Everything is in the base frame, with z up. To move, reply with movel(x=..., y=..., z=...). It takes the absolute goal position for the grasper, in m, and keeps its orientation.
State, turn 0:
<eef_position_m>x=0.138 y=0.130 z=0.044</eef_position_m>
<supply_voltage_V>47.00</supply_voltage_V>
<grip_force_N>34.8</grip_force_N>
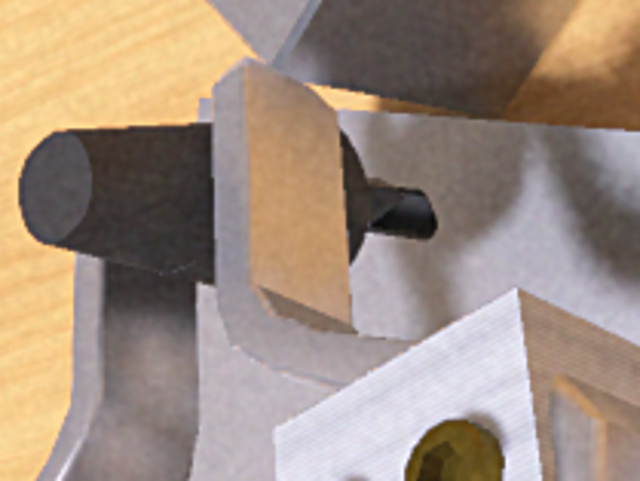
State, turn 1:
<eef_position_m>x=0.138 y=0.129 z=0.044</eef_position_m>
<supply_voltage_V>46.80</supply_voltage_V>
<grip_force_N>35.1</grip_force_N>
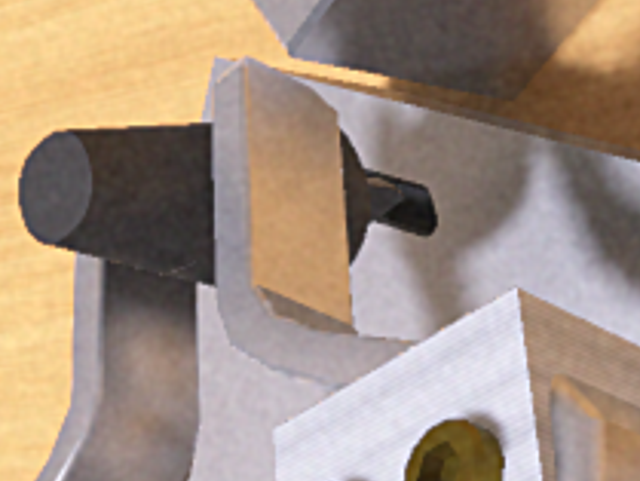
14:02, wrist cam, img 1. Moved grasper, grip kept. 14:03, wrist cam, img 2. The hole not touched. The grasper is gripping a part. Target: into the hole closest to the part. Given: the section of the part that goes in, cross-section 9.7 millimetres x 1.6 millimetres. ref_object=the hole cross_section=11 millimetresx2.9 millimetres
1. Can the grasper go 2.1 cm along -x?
movel(x=0.117, y=0.129, z=0.044)
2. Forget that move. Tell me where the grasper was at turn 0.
x=0.138 y=0.130 z=0.044
